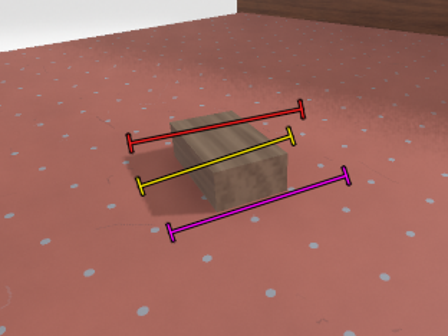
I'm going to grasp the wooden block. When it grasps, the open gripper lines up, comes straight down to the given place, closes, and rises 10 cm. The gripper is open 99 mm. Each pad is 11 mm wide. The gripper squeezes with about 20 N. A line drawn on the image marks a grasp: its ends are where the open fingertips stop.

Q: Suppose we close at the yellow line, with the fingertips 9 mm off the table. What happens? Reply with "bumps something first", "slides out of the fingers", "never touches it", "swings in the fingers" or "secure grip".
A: secure grip
